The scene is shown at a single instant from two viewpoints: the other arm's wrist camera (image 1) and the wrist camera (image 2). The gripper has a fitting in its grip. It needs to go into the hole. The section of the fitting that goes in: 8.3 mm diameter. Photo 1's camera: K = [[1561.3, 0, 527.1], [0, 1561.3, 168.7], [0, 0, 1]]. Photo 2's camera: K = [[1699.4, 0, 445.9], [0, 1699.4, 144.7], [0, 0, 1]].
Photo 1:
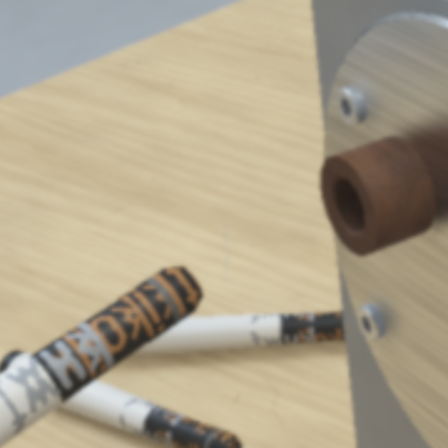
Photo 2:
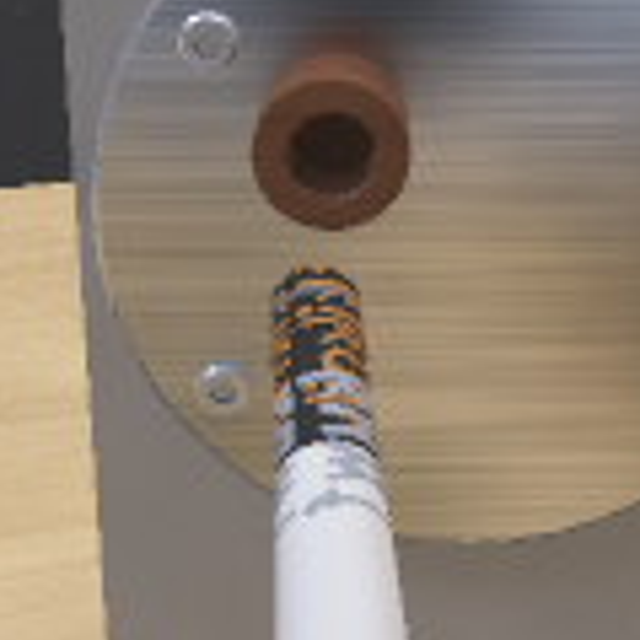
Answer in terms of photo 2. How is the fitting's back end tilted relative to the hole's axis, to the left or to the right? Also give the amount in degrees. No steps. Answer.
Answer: 6° right
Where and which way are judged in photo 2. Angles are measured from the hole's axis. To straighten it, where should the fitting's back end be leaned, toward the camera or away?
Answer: It should be leaned toward the camera.
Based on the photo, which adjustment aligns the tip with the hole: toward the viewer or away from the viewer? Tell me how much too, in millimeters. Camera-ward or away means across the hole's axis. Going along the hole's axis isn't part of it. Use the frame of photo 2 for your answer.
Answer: 3.7 mm toward
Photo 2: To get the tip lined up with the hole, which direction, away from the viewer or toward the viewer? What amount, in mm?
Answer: 3.7 mm toward
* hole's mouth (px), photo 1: (347, 206)
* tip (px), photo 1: (191, 281)
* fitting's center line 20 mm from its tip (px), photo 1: (81, 355)
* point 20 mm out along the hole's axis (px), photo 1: (238, 245)
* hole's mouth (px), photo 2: (331, 156)
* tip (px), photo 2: (314, 289)
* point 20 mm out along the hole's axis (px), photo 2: (324, 221)
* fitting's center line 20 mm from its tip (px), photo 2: (325, 430)
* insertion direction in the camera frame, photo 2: [-0.03, -0.31, 0.95]
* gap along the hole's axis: 28.3 mm
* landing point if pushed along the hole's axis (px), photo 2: (324, 188)
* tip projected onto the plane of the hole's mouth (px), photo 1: (347, 224)
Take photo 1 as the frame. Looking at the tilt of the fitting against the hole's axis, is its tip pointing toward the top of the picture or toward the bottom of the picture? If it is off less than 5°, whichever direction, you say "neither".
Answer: up
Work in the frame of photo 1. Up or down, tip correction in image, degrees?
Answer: Down 13°
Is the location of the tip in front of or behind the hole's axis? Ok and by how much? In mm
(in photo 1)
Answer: 2.5 mm behind
